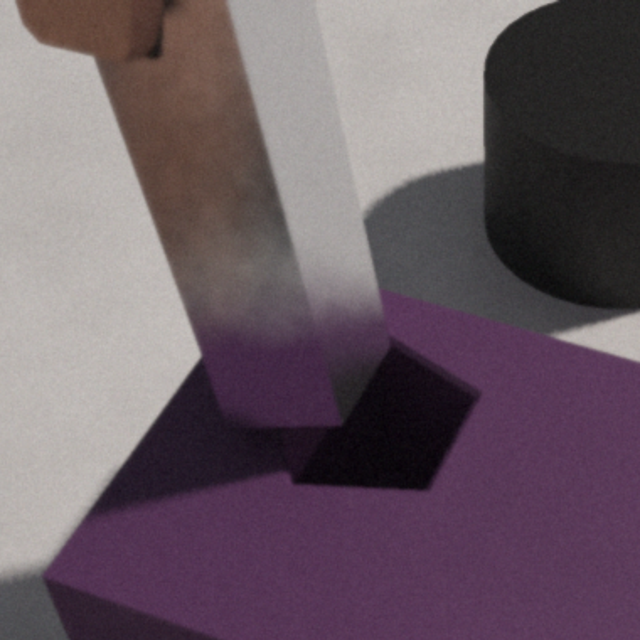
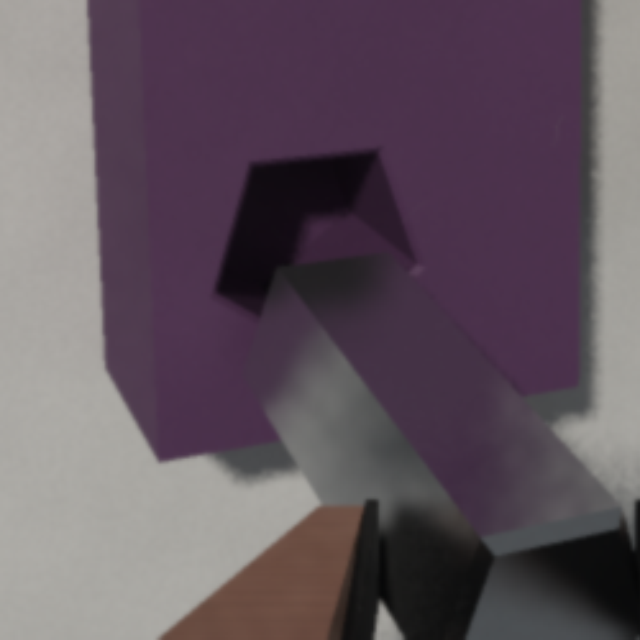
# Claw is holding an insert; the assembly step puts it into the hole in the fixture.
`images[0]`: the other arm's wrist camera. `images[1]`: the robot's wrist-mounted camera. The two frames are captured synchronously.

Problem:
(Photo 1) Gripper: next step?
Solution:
Swing the insert's rear end 6° to the right and 3° nearer to the camera, pivoting on its tip. Move the insert 0.0069 m to the right and 0.0043 m nearer to the camera. Then slide it straight in.
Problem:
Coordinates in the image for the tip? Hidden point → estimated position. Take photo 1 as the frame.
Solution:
(299, 376)
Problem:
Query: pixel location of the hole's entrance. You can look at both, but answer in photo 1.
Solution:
(369, 414)
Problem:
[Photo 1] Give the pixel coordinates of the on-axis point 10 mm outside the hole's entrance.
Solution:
(362, 349)
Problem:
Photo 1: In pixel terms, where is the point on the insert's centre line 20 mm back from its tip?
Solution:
(256, 231)
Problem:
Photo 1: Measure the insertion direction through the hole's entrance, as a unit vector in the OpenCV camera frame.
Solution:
[-0.01, 0.64, 0.77]
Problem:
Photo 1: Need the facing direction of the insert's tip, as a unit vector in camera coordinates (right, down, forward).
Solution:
[0.10, 0.66, 0.74]
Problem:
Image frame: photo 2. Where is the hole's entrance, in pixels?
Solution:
(320, 247)
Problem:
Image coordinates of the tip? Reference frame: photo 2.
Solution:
(328, 328)
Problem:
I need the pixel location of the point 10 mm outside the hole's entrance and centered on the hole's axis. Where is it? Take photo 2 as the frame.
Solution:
(351, 274)
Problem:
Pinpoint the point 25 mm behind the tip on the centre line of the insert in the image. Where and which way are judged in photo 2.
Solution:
(415, 442)
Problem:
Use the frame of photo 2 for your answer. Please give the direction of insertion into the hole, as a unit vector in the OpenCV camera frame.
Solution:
[-0.41, -0.16, 0.90]
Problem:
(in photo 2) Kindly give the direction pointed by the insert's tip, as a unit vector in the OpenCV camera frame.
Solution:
[-0.42, -0.27, 0.87]
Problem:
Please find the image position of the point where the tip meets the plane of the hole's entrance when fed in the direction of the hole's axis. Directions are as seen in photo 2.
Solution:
(321, 320)
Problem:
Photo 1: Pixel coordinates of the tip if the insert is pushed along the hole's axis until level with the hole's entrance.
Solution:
(301, 392)
